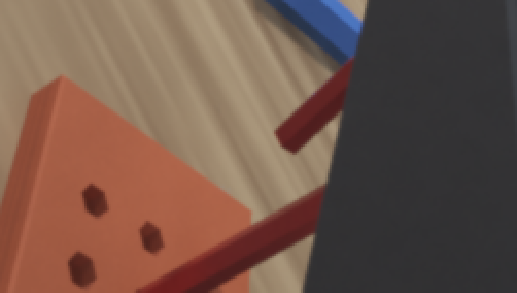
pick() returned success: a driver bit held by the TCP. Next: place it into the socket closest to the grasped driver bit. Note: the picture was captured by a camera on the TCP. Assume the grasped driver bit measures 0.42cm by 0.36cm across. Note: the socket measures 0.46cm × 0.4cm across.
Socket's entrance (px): (151, 238)
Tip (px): (285, 140)
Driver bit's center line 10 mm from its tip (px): (342, 87)
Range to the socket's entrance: 14.2 cm
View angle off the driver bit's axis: 61 deg
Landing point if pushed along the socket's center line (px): (141, 226)
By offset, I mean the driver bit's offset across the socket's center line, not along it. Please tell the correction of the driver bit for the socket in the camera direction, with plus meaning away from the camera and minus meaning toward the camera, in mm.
+1 mm
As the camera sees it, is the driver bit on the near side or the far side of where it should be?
the near side
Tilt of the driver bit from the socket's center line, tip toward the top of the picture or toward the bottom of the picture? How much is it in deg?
Down, 11 deg
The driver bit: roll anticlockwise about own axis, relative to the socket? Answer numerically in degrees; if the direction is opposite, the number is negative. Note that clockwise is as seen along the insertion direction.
-2
